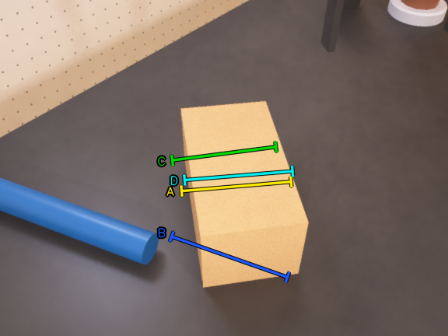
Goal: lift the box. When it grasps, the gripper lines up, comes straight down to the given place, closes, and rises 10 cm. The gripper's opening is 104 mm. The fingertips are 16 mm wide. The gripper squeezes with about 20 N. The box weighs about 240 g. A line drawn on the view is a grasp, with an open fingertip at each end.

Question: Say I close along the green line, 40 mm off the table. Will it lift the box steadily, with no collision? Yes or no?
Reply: Yes
